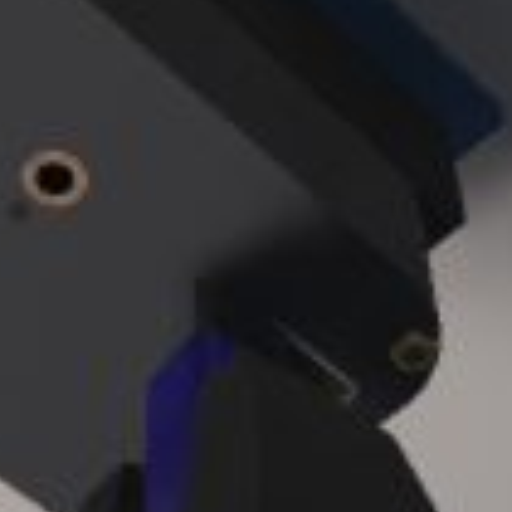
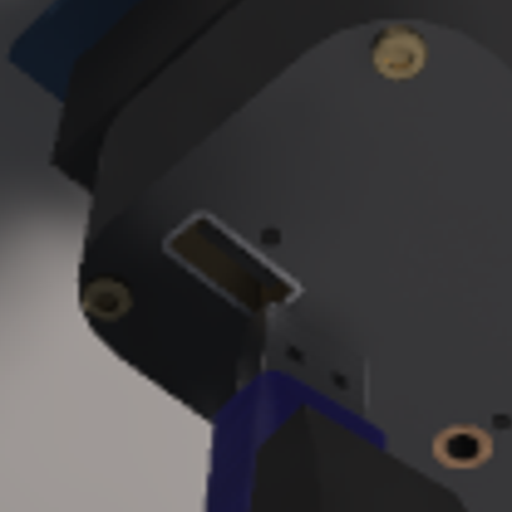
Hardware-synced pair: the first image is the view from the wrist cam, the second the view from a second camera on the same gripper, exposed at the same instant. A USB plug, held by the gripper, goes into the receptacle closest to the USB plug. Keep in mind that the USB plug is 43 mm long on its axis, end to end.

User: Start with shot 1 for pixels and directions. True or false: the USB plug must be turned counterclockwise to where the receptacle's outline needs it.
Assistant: False
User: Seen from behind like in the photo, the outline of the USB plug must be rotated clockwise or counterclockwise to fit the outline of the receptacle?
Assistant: clockwise
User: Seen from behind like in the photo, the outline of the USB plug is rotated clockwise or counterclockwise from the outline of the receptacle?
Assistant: counterclockwise
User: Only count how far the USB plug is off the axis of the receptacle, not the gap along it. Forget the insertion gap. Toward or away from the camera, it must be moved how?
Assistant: Away from the camera
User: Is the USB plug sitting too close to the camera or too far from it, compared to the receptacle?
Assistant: Too close
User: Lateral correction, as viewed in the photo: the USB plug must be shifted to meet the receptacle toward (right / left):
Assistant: Right
